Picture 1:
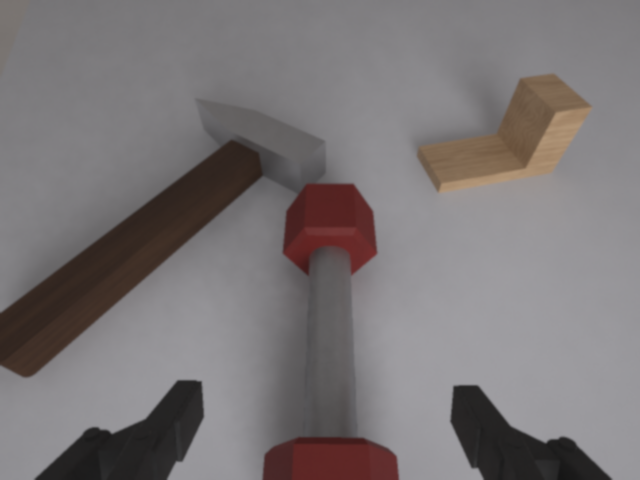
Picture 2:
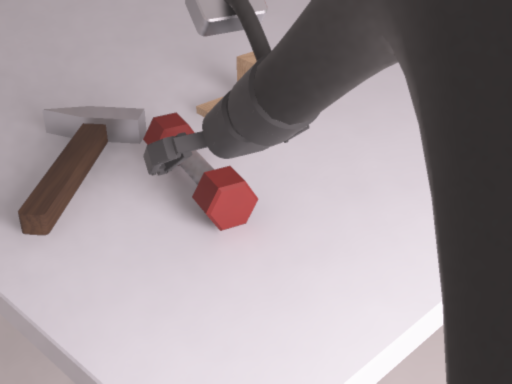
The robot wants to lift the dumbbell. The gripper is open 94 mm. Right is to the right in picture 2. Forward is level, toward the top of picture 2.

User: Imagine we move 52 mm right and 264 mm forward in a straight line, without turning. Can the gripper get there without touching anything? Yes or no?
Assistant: Yes
